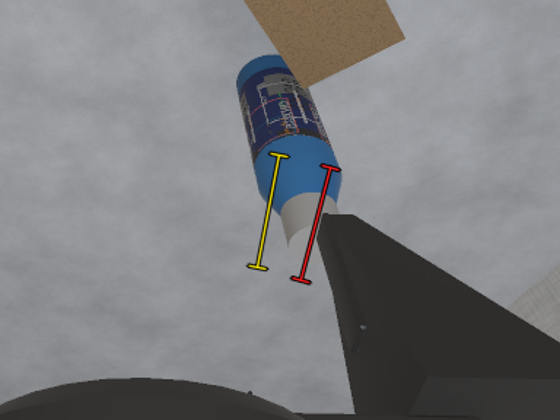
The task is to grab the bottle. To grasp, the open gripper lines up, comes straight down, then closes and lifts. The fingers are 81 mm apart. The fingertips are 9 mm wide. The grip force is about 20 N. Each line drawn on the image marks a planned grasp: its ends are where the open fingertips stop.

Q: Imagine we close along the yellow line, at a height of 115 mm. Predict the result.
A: It slips out as the fingers close.
